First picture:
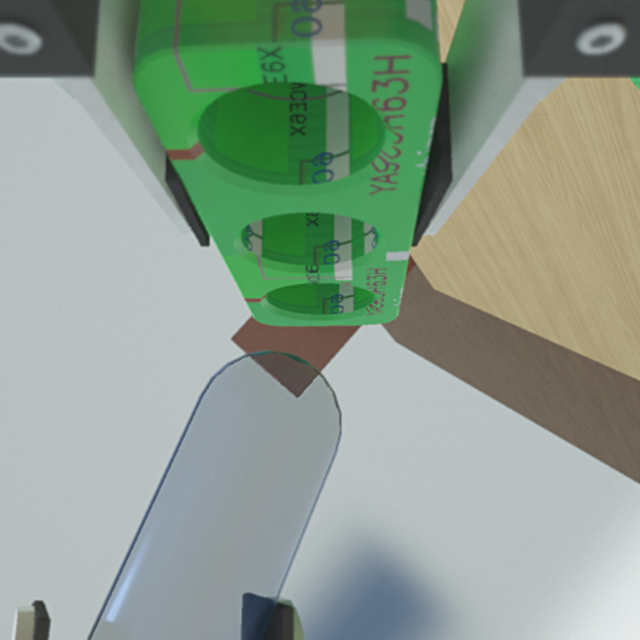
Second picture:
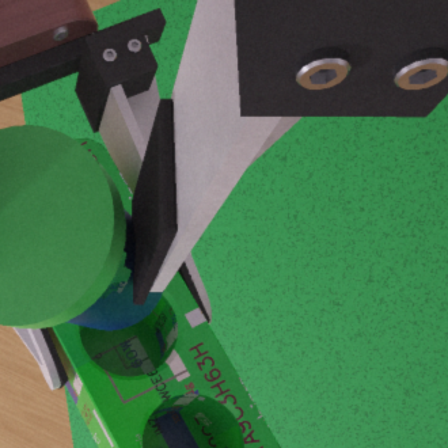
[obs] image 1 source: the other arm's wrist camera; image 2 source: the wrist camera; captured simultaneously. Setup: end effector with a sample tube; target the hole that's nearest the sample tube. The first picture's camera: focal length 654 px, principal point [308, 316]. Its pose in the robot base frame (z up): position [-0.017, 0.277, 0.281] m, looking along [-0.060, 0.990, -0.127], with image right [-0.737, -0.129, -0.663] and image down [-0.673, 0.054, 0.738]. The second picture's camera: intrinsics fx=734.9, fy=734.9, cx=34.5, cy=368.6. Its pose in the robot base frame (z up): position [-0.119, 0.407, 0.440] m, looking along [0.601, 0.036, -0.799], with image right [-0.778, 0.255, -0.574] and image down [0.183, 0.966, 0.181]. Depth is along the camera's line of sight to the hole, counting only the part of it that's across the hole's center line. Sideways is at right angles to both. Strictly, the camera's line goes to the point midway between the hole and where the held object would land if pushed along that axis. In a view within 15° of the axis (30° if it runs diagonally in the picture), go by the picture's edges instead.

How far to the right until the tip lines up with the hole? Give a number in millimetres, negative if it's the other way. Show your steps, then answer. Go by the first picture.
Tip at [296, 358], hole at [309, 246]
Gap along the axis ≈ 25.4 mm
Pushed straight in, it lands at [298, 232]
Its miss has a component of 11.4 px to the left
Scale that way ≈ 4.97 px/mm
Offset = 11.4 / 4.97 = 2.3 mm
=> +2.3
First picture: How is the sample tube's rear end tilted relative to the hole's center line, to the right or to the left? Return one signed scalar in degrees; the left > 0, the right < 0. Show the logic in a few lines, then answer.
Tip at [296, 358]
30 mm back along its center line: [229, 514]
If it were straight, that would be at [294, 529]
The difference has a component of 66.1 px to the left
At about 5.78 px/mm, that's 66.1 / 5.78 = 11.4 mm
Its rear end leans asin(11.4 / 30) = 22° that way, so its tip points to the right
=> +22
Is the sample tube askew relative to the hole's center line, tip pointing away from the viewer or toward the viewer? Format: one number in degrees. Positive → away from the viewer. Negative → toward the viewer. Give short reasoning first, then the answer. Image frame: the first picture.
If it were straight, the sample tube would be seen about 77° from end-on
It's seen about 81° from end-on
Its rear end leans 81 - 77 = 4° away from the viewer, so its tip points toward the viewer
=> -4
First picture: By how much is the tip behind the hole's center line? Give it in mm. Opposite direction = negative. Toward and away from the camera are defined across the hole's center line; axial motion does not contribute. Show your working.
The first picture: tip at [296, 358], hole at [309, 246]
The second picture: tip at [122, 280], hole at [129, 327]
Let g be the gap along the axis, d the offset away from the first picture's camera, and s the offset to the right in the first picture
s ≈ -2.3 mm
In the first picture it looks 20.7 mm out along the axis: 0.92 g + 0.4 d = 20.7
In the second picture it looks 10.1 mm out along the axis: 0.29 g - 0.66 d + 0.7 s = 10.1
Solving: g = 25.4 mm, d = -6.6 mm
=> -6.6
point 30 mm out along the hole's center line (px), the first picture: [308, 390]
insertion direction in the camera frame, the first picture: [0.01, -0.96, 0.30]
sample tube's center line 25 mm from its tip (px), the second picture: [96, 267]
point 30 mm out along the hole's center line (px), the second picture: [143, 294]
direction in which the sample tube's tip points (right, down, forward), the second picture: [0.34, 0.01, 0.94]
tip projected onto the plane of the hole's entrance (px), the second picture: [112, 309]
